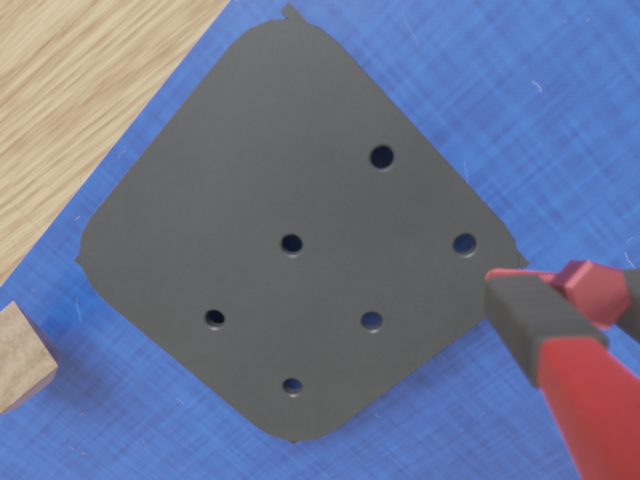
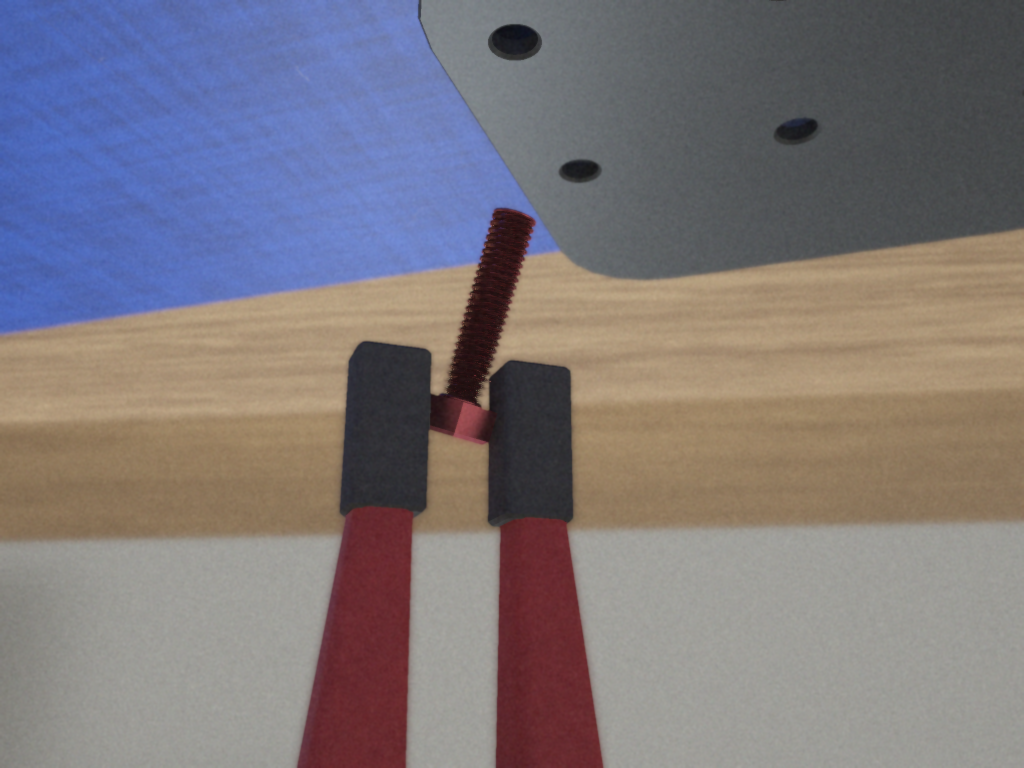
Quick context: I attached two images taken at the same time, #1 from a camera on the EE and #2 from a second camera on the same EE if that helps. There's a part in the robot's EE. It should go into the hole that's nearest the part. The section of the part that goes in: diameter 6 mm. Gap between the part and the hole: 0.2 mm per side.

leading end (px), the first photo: x=497, y=281
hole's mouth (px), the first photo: x=465, y=245
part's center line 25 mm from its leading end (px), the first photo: x=578, y=292
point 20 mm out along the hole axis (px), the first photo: x=488, y=272
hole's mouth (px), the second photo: x=514, y=42
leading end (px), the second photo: x=515, y=215
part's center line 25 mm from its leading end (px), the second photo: x=460, y=401
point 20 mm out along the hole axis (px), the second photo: x=514, y=169
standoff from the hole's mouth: 26.4 mm
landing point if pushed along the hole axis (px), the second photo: x=515, y=45
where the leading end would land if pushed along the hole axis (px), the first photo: x=464, y=243

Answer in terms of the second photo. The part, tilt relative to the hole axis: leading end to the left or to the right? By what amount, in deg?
right, 16.2°

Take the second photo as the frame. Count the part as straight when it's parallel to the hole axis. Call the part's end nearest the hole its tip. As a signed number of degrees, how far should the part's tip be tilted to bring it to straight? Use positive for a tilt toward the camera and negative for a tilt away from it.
-14.4°

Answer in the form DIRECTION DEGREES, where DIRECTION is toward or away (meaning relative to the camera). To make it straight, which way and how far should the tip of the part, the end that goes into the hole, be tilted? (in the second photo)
away 14.4

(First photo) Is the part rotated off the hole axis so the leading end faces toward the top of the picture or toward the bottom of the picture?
down

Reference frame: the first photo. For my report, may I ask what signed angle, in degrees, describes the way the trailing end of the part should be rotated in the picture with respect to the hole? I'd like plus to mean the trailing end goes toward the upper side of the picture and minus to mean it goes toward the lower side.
-19.8°
